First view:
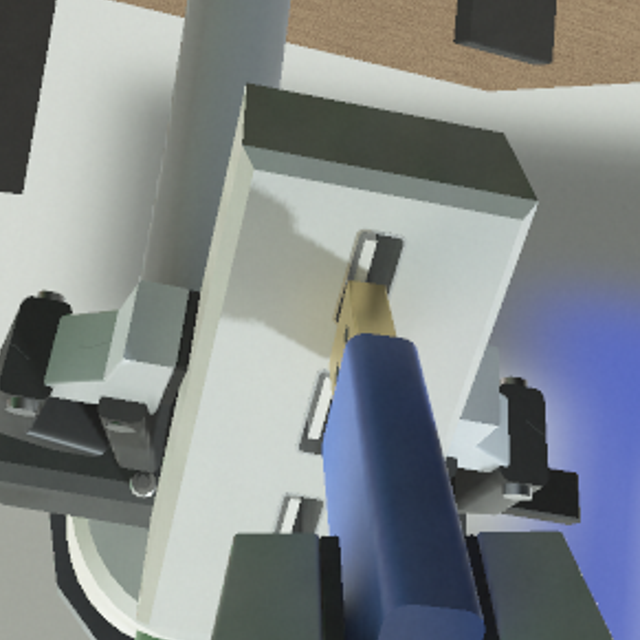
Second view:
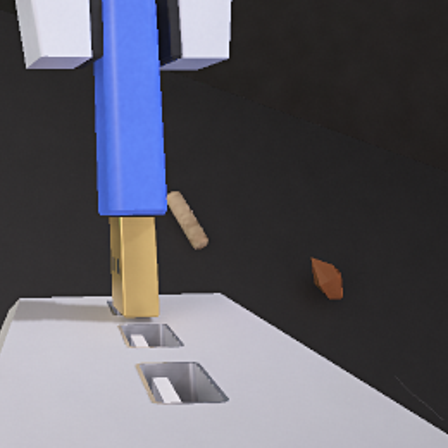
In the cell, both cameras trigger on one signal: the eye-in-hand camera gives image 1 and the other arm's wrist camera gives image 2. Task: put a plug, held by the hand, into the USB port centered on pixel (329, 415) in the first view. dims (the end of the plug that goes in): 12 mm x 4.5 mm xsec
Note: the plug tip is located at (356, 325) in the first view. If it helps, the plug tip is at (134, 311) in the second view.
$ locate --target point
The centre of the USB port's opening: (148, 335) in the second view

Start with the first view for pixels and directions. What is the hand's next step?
Roll the plug 2° clockwise, as seen from its tail end. Move the plug 4.3 mm left and 13.3 mm away from the camera. Then slide it straight in.
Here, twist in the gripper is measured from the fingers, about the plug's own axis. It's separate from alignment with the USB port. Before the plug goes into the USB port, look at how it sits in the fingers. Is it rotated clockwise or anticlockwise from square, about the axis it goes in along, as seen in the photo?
It's rotated clockwise from square.
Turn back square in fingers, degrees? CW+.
-11°
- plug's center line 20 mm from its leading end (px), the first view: (377, 456)
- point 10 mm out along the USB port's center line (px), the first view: (334, 481)
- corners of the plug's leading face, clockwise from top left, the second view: (112, 306), (145, 305), (160, 317), (123, 318)
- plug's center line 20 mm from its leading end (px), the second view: (128, 154)
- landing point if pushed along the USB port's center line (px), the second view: (135, 314)
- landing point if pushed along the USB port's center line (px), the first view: (356, 323)
